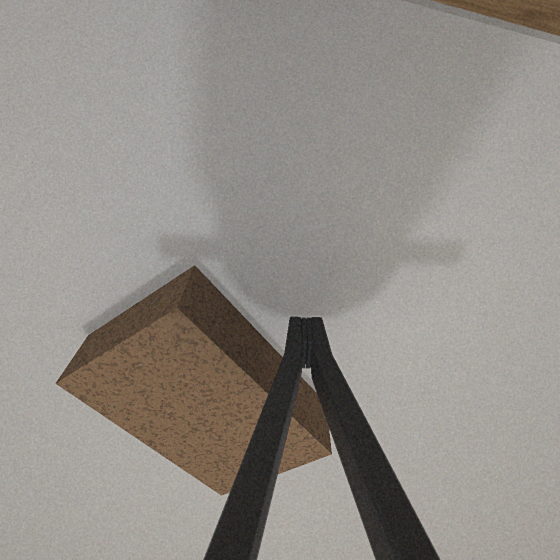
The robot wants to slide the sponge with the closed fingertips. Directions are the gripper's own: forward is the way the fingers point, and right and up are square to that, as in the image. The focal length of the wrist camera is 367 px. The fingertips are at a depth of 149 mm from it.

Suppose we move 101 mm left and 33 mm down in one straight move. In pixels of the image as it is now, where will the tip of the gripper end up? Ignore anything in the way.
(78, 380)

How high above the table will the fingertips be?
15 mm

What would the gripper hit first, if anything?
The sponge

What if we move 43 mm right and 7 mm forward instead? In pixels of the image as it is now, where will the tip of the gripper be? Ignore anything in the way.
(405, 321)

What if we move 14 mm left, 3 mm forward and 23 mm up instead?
(270, 278)
